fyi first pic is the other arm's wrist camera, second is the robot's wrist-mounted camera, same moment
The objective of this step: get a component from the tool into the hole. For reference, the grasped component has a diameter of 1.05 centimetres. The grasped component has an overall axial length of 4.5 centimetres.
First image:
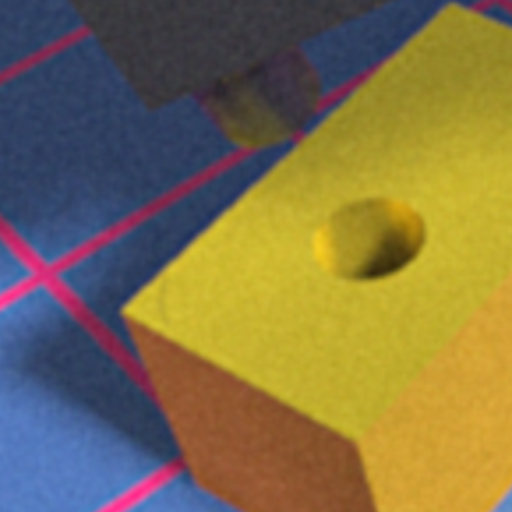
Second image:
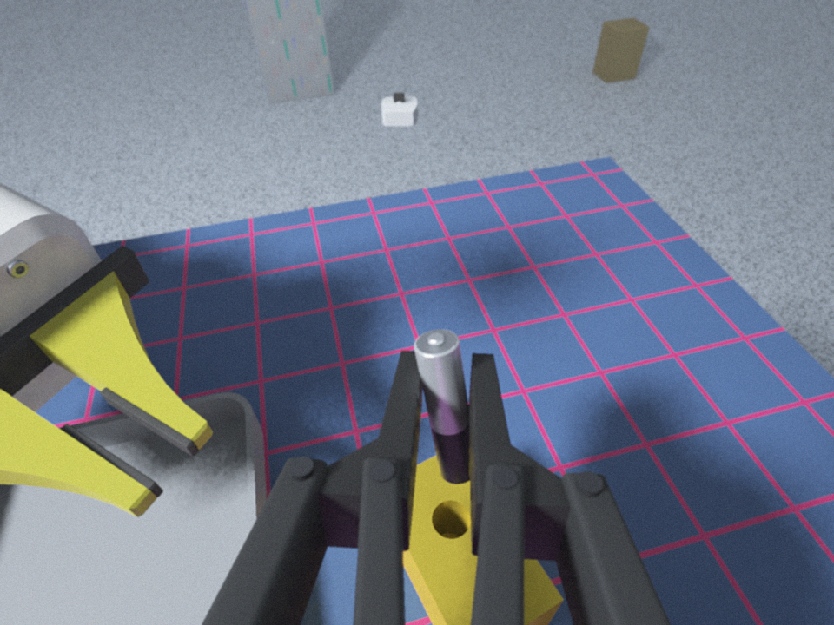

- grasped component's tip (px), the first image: (269, 101)
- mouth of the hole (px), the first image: (369, 238)
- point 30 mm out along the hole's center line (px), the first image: (311, 15)
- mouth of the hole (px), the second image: (451, 519)
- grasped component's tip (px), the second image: (458, 469)
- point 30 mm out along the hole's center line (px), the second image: (453, 472)
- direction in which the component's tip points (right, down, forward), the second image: [0.16, 0.83, 0.53]
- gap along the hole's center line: 0.0205 m
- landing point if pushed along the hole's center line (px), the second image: (456, 501)
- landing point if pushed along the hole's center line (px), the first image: (312, 247)
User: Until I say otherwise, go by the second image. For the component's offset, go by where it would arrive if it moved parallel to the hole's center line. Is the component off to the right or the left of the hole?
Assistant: It's off to the right.
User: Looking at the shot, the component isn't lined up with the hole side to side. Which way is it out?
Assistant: Right
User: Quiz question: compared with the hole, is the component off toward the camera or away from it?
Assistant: Away from it
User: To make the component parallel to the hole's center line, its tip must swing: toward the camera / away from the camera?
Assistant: away
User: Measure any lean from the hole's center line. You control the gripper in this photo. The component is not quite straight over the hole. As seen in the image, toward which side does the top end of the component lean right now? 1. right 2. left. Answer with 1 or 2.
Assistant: 2
